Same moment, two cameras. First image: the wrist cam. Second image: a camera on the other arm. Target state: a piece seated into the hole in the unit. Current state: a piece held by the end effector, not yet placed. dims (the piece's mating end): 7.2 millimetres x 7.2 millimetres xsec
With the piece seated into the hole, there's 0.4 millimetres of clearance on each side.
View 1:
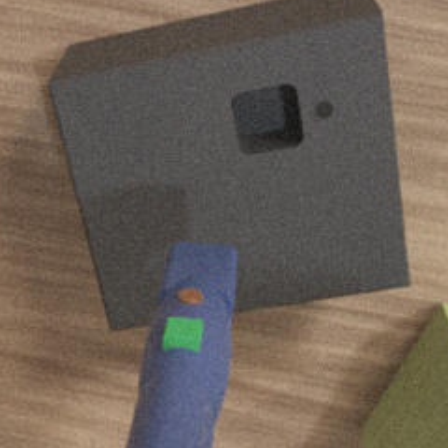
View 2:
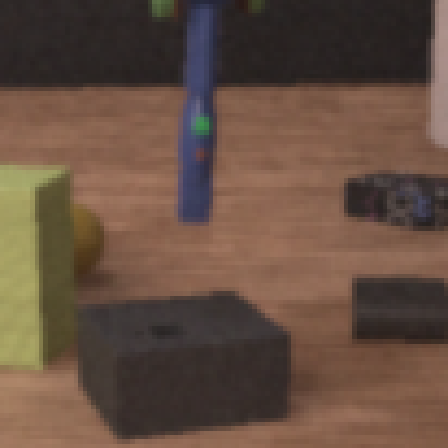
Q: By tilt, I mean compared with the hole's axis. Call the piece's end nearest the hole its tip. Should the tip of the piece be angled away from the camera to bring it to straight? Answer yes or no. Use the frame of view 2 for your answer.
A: yes
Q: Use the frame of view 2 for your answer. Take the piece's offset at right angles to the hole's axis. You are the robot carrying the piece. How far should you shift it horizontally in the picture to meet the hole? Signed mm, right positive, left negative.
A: -6 mm
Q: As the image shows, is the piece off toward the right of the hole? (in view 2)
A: Yes
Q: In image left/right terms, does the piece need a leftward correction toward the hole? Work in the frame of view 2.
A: Yes
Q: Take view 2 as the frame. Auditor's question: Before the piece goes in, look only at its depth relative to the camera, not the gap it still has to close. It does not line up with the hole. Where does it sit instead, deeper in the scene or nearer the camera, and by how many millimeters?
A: Deeper in the scene, 10 mm
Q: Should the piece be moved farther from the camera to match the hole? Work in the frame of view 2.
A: No
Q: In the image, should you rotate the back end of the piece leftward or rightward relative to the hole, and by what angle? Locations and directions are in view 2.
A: Leftward, 3°
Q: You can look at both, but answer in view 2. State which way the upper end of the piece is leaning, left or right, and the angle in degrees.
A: Right, 3 degrees
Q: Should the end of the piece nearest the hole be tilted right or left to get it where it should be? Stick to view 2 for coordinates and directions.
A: right
